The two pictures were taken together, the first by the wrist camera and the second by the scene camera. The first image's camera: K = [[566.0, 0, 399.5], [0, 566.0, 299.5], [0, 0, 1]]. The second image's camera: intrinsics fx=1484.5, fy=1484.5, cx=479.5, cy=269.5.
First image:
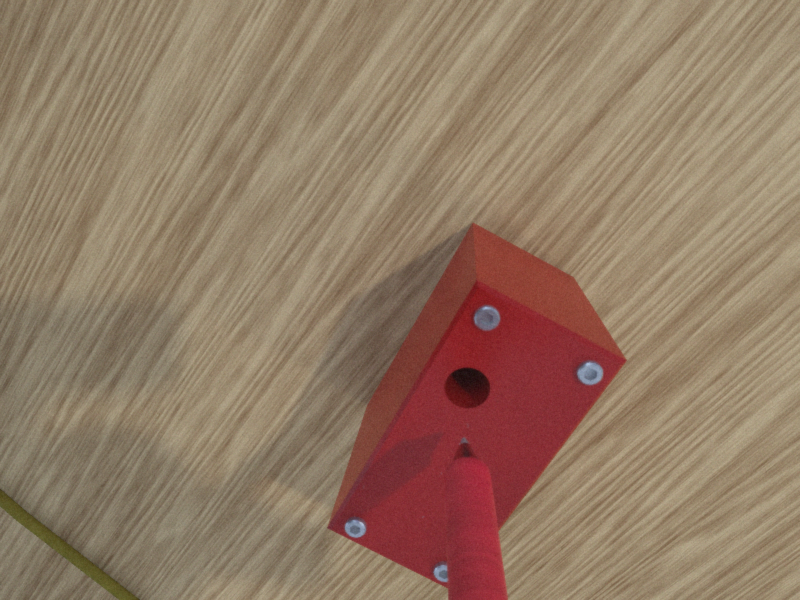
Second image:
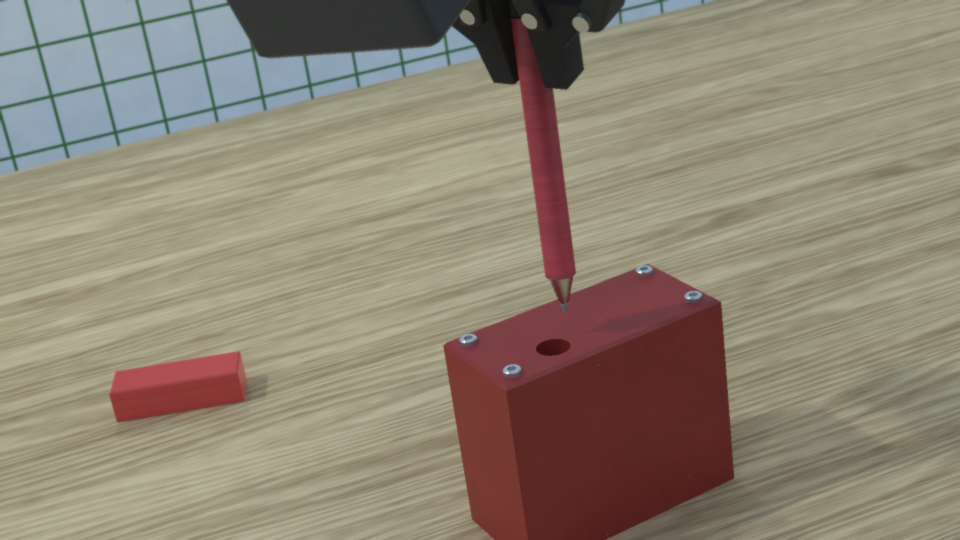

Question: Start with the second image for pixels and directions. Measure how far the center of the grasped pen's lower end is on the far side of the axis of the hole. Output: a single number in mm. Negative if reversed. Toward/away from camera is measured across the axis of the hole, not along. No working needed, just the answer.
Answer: 6.3
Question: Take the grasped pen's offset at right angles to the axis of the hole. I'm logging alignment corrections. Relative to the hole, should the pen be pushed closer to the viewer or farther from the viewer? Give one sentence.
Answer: It should be pushed closer to the viewer.
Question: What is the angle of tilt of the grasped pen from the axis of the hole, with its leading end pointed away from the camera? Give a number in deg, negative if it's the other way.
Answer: -6
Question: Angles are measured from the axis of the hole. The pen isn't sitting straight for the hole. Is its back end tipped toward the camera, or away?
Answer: Away
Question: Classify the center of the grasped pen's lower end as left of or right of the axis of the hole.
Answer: right
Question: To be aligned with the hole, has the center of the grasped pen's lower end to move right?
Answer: no
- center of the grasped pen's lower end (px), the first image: (463, 439)
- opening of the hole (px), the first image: (467, 388)
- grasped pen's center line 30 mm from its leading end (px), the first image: (474, 560)
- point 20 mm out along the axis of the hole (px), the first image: (467, 440)
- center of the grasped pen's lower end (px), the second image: (565, 311)
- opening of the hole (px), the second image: (553, 347)
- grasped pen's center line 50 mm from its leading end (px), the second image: (542, 136)
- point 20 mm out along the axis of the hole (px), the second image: (544, 282)
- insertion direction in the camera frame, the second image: [0.13, 0.90, 0.42]
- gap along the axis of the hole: 7.4 mm
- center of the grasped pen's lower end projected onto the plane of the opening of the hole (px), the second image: (568, 334)
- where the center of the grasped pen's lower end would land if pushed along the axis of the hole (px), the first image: (463, 420)
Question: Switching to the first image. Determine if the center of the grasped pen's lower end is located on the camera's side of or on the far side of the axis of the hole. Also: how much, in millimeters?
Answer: far side, 7.7 mm
